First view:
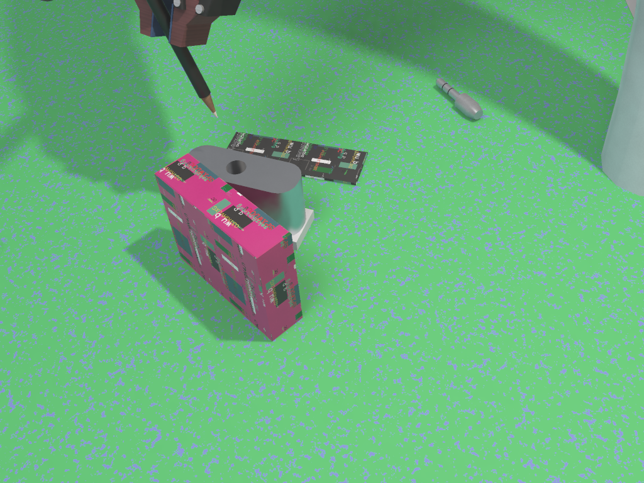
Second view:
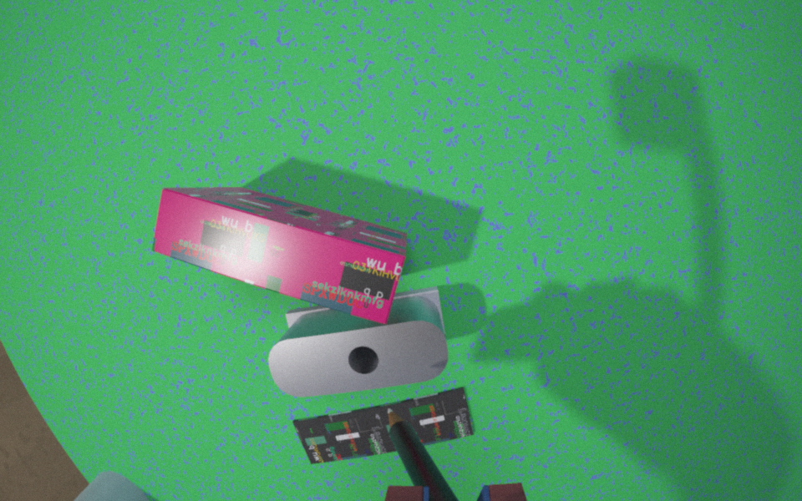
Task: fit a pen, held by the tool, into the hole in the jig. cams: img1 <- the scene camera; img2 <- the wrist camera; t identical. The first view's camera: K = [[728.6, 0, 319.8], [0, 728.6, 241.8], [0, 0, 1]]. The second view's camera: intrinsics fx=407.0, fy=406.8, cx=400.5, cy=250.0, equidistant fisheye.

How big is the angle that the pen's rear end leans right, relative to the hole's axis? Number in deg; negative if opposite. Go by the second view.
+14

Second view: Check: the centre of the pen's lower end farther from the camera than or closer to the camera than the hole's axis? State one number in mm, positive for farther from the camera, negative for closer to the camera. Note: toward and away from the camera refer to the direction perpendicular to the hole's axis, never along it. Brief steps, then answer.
The second view: leading end at x=388, y=409, hole at x=363, y=360
The first view: leading end at x=216, y=117, hole at x=236, y=167
Let g be the gap along the axis, d the offset away from the second view's camera, and s the offset to the right in the second view
s ≈ 13.0 mm
In the second view it looks 14.9 mm out along the axis: 0.42 g + 0.91 d - 0.08 s = 14.9
In the first view it looks 32.1 mm out along the axis: 0.75 g + 0.4 d + 0.53 s = 32.1
Solving: g = 32.2 mm, d = 2.7 mm
Final answer: +2.7

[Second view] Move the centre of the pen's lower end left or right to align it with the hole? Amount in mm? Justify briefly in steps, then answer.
Leading end at x=388, y=409, hole at x=363, y=360
Gap along the axis ≈ 32.2 mm
Pushed straight in, it lands at x=392, y=371
Its miss has a component of 30.5 px right
Scale that way ≈ 2.35 px/mm
Offset = 30.5 / 2.35 = 13.0 mm
Final answer: left, 13.0 mm

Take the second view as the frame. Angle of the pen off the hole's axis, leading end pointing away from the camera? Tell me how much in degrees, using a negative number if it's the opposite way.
+8
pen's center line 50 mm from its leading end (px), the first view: x=179, y=47
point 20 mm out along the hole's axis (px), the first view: x=231, y=143
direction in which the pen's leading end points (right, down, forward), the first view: [0.33, 0.67, 0.66]
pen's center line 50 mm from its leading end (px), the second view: x=433, y=489
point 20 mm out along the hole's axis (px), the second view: x=357, y=381
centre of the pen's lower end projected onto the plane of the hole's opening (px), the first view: x=225, y=156

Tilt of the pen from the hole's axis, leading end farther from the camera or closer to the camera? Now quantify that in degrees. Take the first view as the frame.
closer, 7°

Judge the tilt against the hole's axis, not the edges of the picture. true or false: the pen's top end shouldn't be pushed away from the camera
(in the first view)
true
